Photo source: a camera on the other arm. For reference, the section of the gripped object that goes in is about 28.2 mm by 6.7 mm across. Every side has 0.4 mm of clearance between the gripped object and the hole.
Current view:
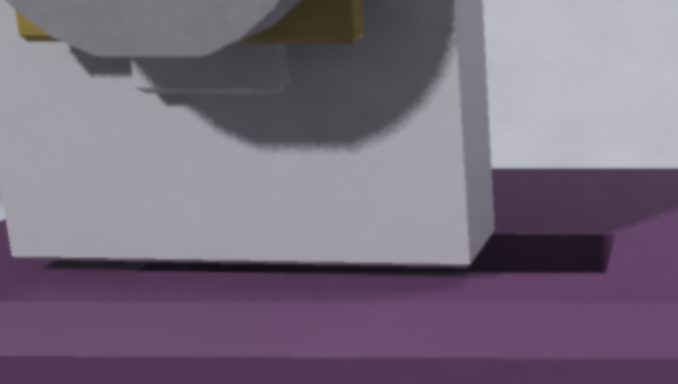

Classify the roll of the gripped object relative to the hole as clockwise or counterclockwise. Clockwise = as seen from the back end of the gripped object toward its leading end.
clockwise

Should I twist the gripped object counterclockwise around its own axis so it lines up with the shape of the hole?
yes

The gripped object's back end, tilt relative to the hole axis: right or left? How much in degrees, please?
0°

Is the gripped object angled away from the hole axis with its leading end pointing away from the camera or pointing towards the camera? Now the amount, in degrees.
0°

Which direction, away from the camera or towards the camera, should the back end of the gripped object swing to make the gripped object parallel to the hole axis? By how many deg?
0°
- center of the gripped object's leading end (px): (261, 247)
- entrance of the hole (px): (385, 252)
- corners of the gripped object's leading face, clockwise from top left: (12, 261), (72, 227), (494, 233), (470, 269)
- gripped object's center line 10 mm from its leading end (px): (244, 90)
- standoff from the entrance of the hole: 1 mm
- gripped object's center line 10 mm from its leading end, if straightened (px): (244, 90)
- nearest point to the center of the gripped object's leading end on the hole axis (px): (384, 237)
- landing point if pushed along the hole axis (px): (262, 262)
